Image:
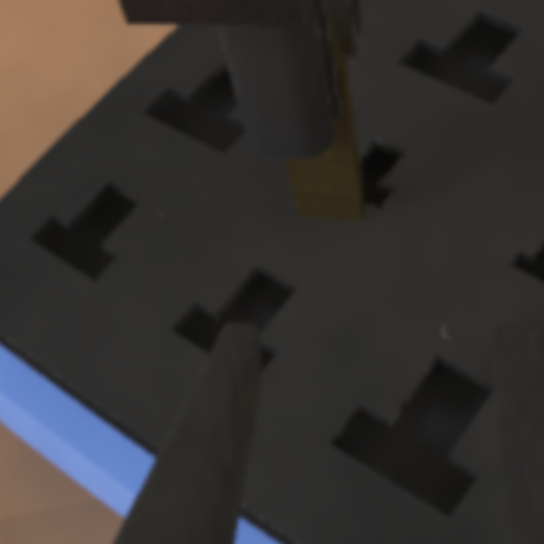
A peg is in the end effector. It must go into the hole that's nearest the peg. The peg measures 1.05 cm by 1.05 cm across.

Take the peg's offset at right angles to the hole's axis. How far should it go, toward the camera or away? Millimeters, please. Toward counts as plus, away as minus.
-4.3 mm
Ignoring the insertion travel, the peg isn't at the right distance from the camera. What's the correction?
Move it farther from the camera.
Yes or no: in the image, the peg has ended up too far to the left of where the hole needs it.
Yes
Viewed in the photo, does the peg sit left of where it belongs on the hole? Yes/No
Yes
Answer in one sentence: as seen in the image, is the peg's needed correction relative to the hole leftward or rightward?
Its needed correction is rightward.
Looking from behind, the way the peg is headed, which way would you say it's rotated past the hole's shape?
Counterclockwise.
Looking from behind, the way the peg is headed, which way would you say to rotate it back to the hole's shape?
Clockwise.
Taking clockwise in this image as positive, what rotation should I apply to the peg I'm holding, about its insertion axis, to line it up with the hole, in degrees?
+25.8°
